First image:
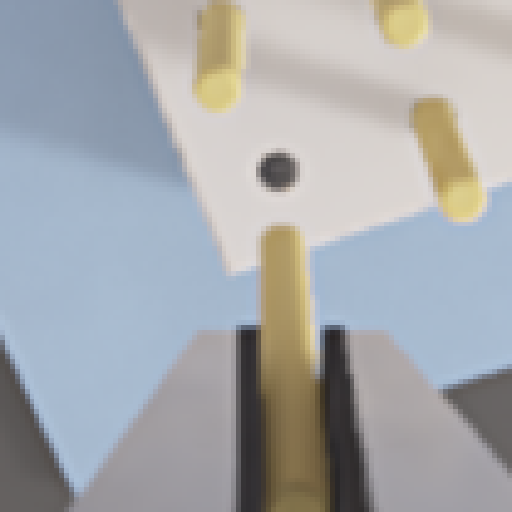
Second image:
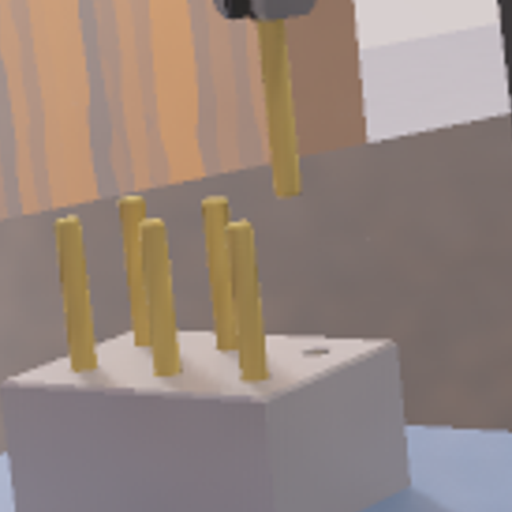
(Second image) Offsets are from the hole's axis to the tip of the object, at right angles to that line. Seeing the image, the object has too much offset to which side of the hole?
The left

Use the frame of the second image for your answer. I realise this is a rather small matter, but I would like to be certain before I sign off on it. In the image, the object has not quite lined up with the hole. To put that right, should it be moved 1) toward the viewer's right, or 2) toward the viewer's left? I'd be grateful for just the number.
1

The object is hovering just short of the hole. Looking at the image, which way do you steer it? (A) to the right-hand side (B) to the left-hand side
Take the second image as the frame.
A

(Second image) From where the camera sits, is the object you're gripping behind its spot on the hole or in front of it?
In front

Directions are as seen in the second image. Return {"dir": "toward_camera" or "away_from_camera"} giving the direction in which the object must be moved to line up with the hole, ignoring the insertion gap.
{"dir": "away_from_camera"}
